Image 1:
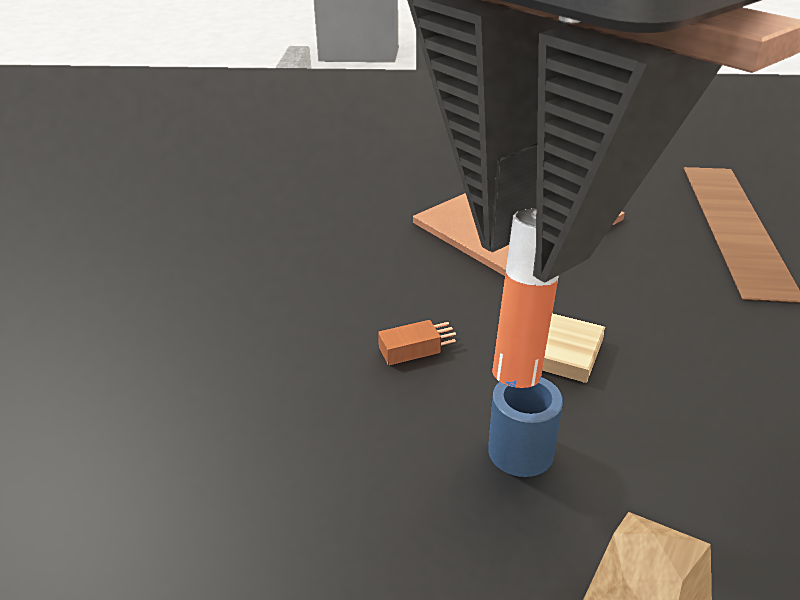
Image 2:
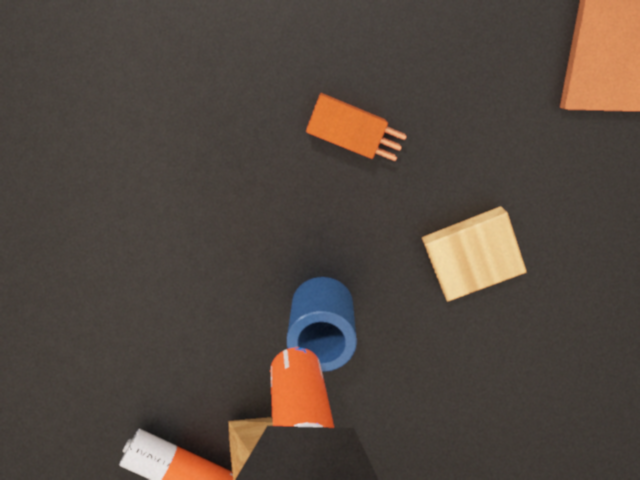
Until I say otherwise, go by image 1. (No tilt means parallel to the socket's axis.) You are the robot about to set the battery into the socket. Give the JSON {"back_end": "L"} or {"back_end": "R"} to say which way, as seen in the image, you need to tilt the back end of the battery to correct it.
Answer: {"back_end": "L"}
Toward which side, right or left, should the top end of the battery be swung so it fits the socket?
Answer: left
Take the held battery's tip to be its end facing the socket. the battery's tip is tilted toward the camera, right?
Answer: yes
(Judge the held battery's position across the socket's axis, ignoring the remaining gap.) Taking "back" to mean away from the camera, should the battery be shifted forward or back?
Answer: back
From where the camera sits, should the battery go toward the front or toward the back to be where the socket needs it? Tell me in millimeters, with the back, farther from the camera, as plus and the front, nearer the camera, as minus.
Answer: +5.9 mm
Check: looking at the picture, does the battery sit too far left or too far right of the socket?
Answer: Too far left
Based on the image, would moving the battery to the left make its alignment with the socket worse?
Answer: Yes
